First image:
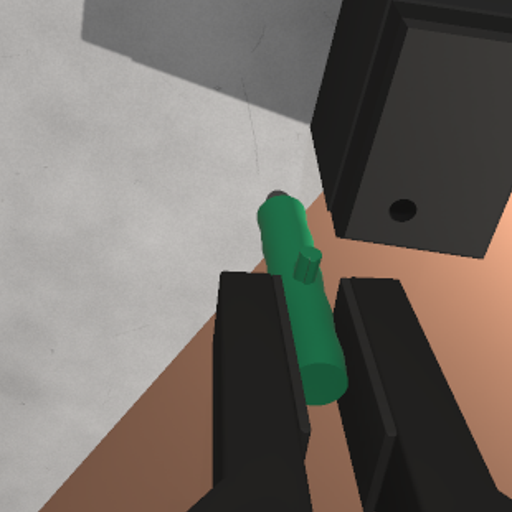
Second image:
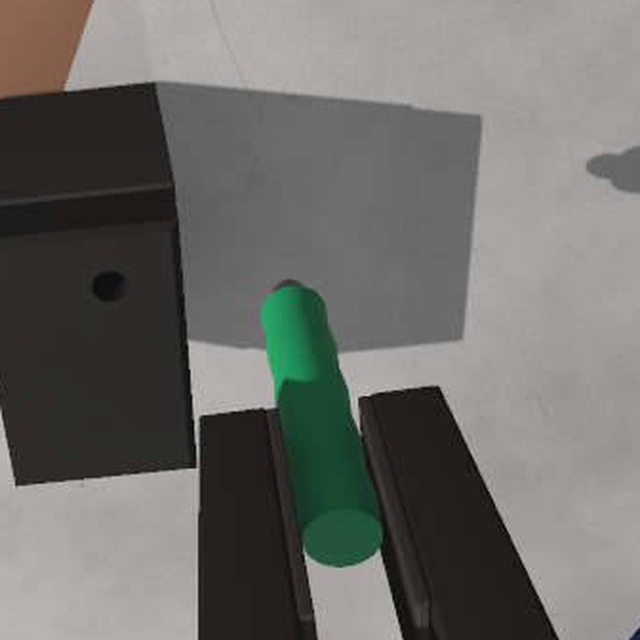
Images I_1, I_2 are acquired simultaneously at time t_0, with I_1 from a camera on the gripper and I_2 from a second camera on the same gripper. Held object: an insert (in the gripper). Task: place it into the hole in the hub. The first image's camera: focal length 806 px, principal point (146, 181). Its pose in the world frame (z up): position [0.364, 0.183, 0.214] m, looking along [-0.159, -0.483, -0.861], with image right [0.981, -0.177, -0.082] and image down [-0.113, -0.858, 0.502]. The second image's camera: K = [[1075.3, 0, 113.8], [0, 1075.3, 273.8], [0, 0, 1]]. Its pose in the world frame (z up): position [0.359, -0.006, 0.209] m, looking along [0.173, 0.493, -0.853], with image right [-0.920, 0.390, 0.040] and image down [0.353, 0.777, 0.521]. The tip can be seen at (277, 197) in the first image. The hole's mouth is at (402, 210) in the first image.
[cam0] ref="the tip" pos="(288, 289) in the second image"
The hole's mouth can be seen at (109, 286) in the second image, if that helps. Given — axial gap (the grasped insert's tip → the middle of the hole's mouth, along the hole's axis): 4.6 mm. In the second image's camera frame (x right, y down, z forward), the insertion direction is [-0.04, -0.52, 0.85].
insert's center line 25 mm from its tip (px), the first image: (292, 268)
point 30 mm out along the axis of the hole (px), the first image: (433, 295)
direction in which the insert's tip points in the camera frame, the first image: [0.02, -0.52, 0.85]
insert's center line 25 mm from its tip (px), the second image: (308, 384)
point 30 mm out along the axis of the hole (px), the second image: (117, 400)
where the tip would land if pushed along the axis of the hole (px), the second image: (283, 274)
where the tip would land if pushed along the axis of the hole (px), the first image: (275, 187)

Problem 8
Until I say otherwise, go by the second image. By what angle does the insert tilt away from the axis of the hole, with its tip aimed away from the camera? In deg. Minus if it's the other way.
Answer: 1

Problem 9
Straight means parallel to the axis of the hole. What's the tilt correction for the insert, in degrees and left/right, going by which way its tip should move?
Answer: 3° left

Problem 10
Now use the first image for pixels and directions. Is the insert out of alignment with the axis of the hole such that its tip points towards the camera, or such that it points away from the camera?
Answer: towards

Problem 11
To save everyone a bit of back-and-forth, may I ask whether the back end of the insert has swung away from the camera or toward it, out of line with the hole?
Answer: Away
